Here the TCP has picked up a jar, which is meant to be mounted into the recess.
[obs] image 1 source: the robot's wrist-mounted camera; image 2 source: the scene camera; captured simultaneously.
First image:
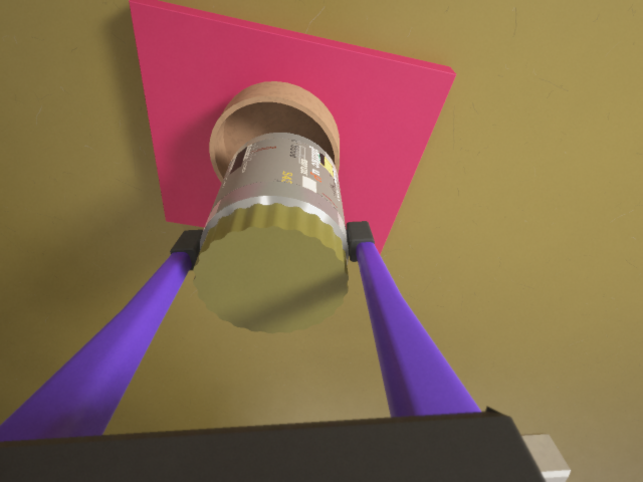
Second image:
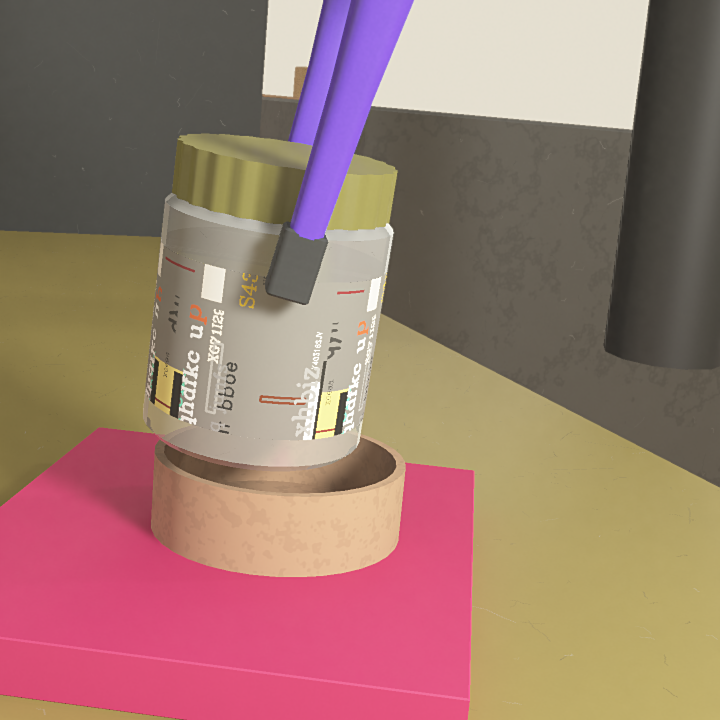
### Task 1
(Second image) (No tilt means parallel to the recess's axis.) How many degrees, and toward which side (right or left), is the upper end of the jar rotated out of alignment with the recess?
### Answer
3° to the right
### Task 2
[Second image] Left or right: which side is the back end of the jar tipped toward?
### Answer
Right
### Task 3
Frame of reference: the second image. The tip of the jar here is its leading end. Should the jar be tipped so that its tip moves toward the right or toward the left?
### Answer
Its tip should move toward the right.
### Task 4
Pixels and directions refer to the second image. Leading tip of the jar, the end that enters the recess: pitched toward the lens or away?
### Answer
Away
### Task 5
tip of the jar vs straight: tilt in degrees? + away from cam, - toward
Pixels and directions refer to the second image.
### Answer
+4°
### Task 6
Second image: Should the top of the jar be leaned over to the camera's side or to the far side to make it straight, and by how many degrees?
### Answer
To the far side, 4 degrees.
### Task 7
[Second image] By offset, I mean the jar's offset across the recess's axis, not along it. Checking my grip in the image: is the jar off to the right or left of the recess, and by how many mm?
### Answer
Left, 8 mm
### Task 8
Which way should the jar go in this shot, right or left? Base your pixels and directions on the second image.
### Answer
It should go right.
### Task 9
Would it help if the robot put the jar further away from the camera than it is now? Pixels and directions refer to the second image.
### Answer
Yes
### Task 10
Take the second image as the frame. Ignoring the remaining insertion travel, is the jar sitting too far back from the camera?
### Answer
No.
